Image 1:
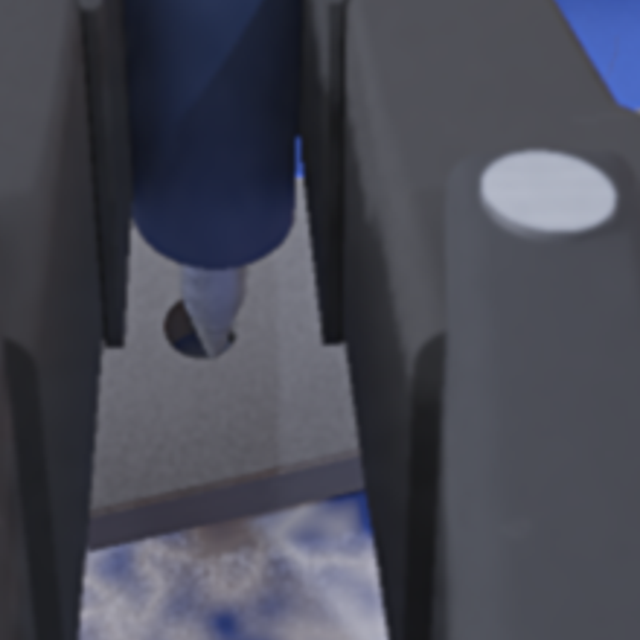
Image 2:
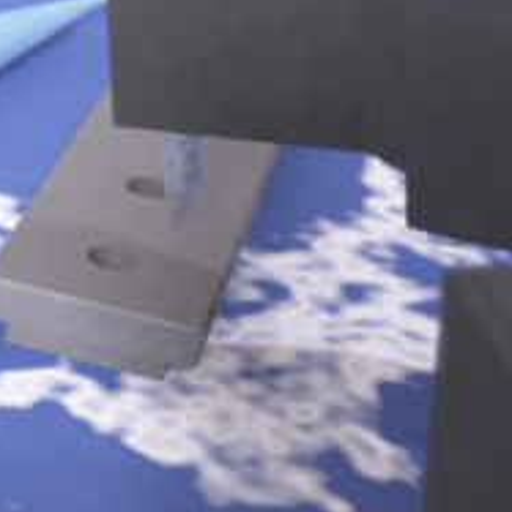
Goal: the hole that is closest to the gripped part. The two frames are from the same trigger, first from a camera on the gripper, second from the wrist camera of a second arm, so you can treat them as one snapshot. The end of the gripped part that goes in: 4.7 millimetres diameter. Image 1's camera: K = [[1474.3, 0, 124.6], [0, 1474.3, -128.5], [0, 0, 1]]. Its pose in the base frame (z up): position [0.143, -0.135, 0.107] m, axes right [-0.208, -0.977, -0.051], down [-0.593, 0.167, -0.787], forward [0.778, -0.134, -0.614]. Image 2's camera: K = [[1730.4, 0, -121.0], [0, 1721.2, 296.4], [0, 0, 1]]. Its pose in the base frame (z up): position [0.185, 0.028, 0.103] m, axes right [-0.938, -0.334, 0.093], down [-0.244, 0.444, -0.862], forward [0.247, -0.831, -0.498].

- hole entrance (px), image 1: [201, 326]
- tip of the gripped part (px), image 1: [213, 355]
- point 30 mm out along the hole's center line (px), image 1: [192, 50]
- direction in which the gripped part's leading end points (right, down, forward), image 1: [0.03, 0.84, 0.54]
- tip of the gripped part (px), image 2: [176, 228]
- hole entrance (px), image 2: [112, 257]
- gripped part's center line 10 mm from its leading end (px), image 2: [185, 146]
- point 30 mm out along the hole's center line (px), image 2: [156, 15]
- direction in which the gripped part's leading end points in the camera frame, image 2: [-0.02, 0.90, 0.44]
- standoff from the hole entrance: 6.0 mm
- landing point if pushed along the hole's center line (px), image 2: [167, 273]
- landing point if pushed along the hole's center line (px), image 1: [214, 402]
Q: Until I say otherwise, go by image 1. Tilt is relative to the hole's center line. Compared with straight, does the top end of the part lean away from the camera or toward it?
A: away
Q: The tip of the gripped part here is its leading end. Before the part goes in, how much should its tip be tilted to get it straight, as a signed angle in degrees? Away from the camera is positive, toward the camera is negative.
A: +5°
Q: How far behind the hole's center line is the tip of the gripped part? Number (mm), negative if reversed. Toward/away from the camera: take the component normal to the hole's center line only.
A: -6.6
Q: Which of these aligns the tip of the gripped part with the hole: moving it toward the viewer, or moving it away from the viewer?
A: away
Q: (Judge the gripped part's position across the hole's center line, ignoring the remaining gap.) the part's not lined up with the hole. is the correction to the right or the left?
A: to the left
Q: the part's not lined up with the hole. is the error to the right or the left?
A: to the right
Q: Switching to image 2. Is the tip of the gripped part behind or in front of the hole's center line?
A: in front
